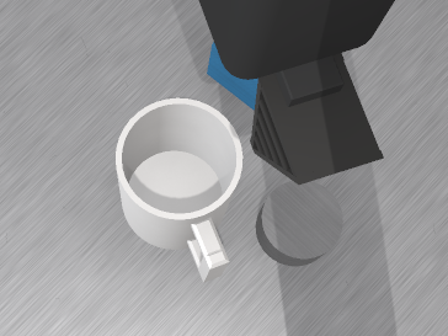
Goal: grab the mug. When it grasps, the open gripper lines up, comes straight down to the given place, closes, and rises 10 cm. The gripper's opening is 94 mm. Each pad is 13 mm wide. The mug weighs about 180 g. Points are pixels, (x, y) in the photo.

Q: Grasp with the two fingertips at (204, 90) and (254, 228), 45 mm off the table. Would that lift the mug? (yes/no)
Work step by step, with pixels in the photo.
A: Way in: clear.
The fingers overlap it by 39 mm from their tips.
They only catch its edge, so the first finger pushes it aside.
Answer: no
